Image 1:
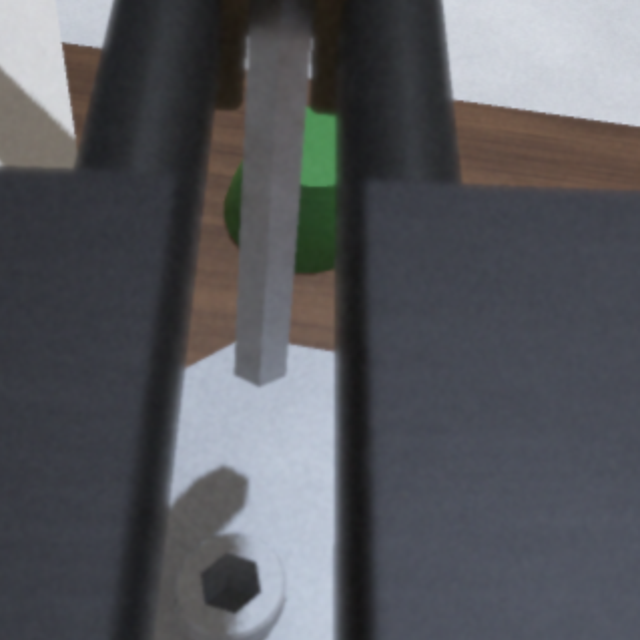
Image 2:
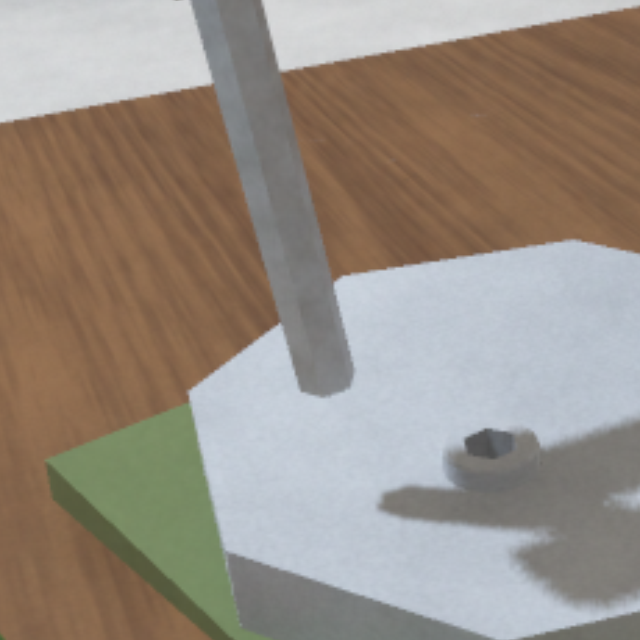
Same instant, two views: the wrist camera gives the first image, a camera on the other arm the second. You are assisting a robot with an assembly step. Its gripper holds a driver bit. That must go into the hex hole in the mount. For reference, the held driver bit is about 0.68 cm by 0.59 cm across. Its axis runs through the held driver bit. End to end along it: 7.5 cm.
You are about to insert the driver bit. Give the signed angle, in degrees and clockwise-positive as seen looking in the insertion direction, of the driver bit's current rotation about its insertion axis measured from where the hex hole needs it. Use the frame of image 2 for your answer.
+12°
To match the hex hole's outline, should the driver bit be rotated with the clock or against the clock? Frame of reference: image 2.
against
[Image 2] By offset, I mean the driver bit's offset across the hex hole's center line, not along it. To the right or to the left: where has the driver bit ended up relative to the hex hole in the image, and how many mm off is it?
To the left, 18.5 mm
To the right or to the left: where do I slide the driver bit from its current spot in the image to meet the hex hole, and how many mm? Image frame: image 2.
To the right, 18.5 mm
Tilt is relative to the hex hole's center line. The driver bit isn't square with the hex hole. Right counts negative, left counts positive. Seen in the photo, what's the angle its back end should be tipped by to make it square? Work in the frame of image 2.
-6°
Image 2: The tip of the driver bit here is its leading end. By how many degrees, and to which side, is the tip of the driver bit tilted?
6° to the right
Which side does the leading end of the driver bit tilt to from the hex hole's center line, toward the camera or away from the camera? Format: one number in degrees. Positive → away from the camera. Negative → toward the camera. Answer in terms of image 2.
1
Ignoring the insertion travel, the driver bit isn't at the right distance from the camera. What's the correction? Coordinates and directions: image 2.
Move it farther from the camera.
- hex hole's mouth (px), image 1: [230, 582]
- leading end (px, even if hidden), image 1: [260, 366]
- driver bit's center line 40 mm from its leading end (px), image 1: [276, 97]
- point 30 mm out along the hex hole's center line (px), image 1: [232, 434]
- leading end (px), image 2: [328, 383]
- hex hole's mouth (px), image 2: [490, 443]
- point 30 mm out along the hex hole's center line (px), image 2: [476, 222]
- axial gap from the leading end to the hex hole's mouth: 13.6 mm
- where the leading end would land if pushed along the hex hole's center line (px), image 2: [341, 479]
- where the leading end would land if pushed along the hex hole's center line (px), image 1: [258, 430]
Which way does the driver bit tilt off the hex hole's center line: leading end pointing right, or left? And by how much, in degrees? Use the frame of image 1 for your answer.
left, 1°
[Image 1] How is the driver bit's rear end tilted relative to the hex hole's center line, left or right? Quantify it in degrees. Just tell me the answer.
right, 1°
